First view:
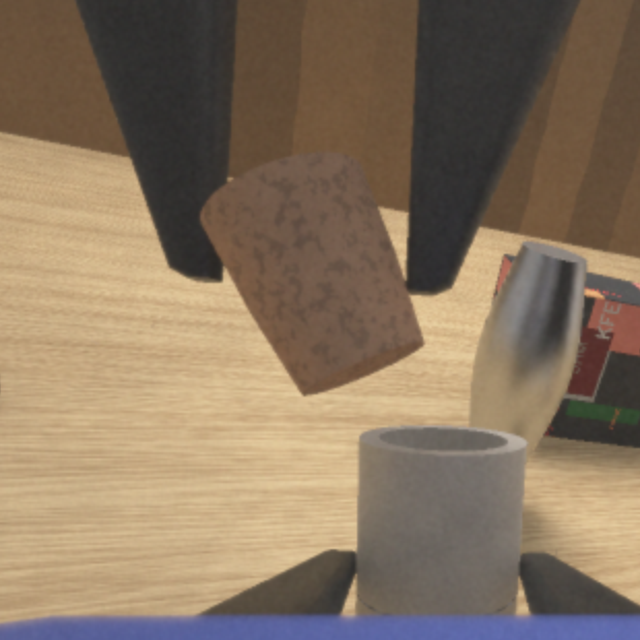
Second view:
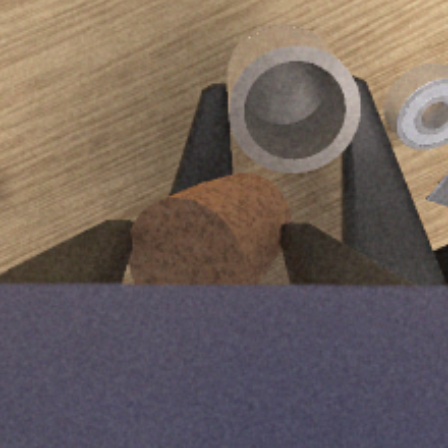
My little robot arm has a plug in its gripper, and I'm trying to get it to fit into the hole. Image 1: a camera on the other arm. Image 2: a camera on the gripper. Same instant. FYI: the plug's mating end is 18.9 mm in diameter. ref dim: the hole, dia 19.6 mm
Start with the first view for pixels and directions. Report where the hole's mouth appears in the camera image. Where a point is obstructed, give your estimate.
(444, 438)
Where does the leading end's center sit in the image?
(364, 369)
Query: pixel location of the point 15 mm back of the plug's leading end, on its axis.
(312, 256)
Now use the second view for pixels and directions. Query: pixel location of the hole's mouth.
(295, 111)
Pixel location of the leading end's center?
(249, 216)
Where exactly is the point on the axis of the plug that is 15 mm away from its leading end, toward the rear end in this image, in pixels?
(209, 245)
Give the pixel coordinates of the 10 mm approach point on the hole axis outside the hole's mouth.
(302, 127)
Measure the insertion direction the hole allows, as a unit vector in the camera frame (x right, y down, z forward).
[-0.09, -0.28, 0.95]
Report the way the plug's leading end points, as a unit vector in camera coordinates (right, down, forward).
[0.37, -0.15, 0.92]
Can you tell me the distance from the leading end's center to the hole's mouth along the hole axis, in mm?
11.1
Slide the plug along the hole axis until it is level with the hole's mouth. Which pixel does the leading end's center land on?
(246, 191)
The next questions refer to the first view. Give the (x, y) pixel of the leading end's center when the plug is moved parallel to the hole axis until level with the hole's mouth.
(363, 457)
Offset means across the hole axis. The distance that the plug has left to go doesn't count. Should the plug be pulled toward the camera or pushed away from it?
pushed
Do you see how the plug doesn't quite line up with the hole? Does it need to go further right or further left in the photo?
It needs to go further right.
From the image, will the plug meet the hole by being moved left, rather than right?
No
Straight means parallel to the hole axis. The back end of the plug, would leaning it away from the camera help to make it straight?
No
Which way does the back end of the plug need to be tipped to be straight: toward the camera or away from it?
The back end needs to be tipped toward the camera.
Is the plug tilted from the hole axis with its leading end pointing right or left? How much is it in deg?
26 deg right
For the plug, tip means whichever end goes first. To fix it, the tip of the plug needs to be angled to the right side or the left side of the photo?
It needs to be angled to the left side.
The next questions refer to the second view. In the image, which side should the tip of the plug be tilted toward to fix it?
Left
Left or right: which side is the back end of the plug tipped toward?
Left
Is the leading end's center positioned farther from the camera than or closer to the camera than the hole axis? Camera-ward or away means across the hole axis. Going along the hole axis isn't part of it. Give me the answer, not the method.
farther
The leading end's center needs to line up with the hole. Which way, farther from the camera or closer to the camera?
closer
